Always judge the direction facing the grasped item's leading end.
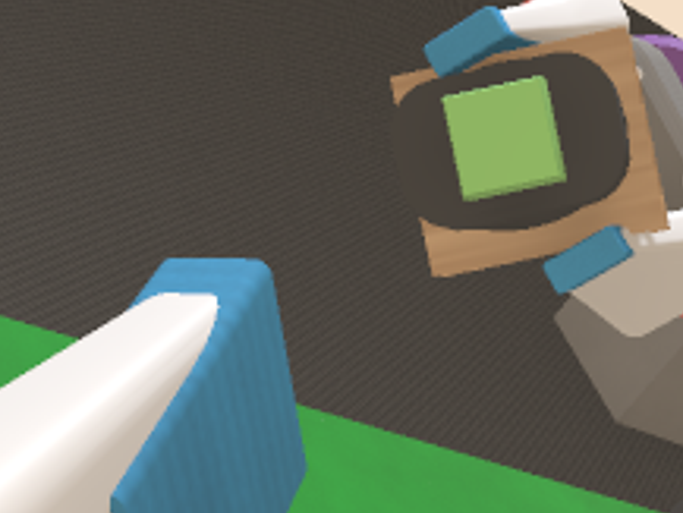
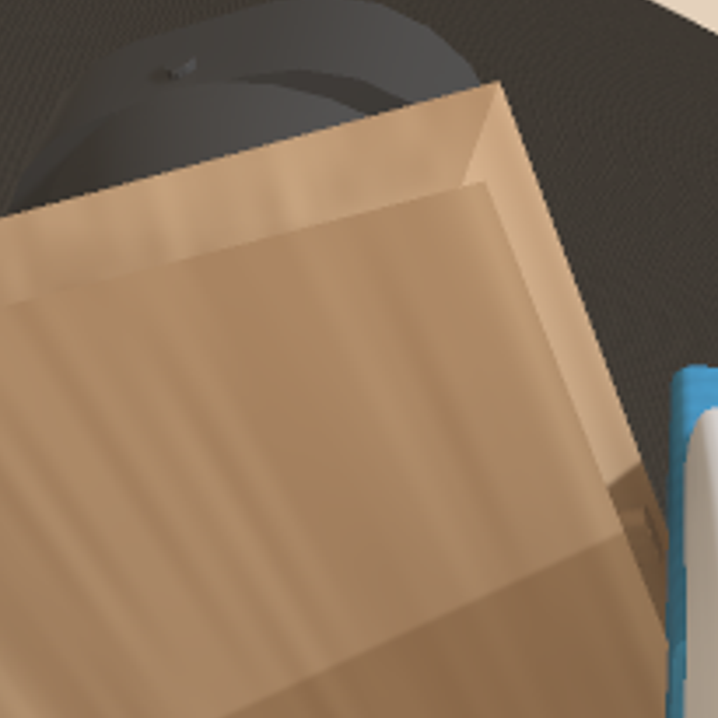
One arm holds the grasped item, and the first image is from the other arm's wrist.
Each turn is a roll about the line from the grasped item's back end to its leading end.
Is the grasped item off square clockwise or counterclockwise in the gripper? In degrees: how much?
clockwise, 17°
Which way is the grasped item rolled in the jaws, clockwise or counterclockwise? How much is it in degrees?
clockwise, 17°
